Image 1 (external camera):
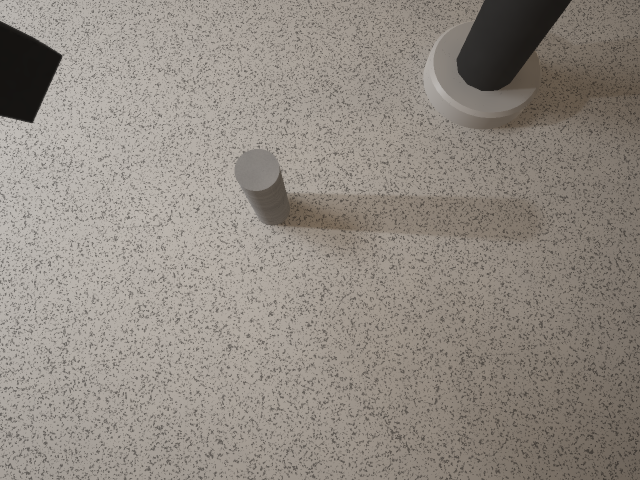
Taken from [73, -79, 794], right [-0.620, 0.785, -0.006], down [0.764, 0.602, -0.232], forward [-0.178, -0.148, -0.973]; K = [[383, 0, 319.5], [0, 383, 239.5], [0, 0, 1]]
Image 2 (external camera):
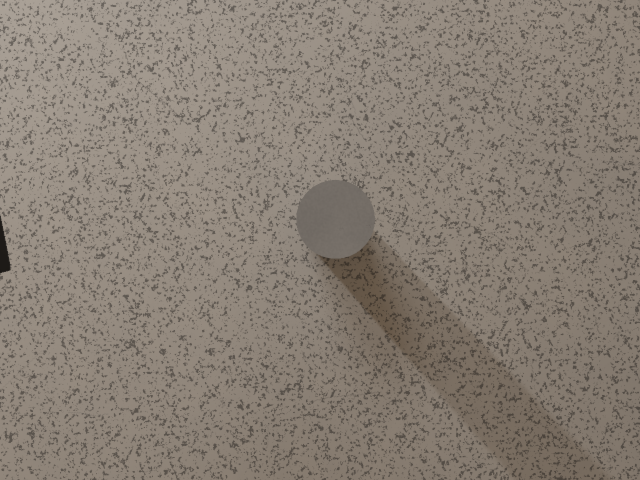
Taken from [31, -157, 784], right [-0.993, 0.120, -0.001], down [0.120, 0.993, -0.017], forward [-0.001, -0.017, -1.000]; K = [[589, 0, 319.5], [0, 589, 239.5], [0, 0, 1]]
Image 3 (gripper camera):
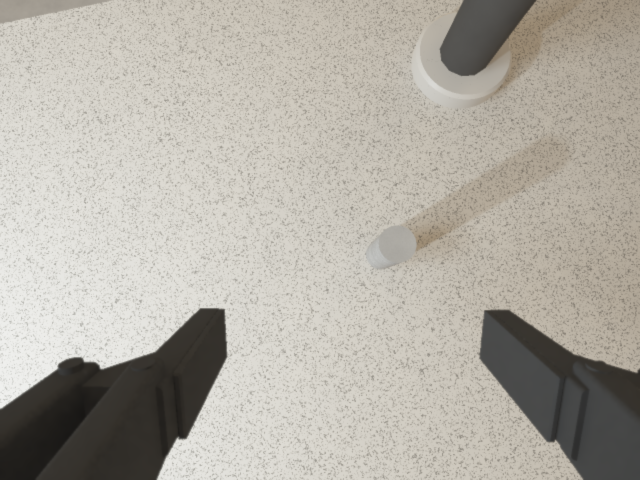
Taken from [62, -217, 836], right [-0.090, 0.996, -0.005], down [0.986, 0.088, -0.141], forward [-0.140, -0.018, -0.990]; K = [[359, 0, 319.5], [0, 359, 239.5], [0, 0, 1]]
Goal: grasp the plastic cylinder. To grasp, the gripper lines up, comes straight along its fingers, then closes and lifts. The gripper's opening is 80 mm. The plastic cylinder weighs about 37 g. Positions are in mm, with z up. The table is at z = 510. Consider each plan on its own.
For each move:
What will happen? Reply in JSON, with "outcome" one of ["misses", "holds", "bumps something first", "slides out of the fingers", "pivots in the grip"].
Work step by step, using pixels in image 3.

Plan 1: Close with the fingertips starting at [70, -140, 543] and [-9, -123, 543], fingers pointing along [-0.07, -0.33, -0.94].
Open fingertips: [416, 309] and [441, 215]
Their height above the table: 33 mm
Way in: clear.
Between the pads: nothing. They close 16 mm to the side of it.
Answer: {"outcome": "misses"}

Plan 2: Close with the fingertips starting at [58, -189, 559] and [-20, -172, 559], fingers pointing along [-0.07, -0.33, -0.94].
Open fingertips: [359, 289] and [387, 191]
Their height above the table: 49 mm
Way in: clear.
The fingers overlap it by 30 mm from their tips.
Width at the pads: 26 mm
Once gripped, the pads press on it head-on.
Weight: about 37 g
Center of mass: [388, 249]
The pads can hold that.
Answer: {"outcome": "holds"}

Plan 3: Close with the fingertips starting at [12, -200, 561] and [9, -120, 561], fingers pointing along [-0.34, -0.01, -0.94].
Open fingertips: [349, 228] and [452, 233]
Their height above the table: 51 mm
Way in: clear.
The fingers overlap it by 28 mm from their tips.
Width at the pads: 28 mm
Once gripped, the pads press on it about 5° from head-on.
Weight: about 37 g
Center of mass: [388, 249]
The pads can hold that.
Answer: {"outcome": "holds"}
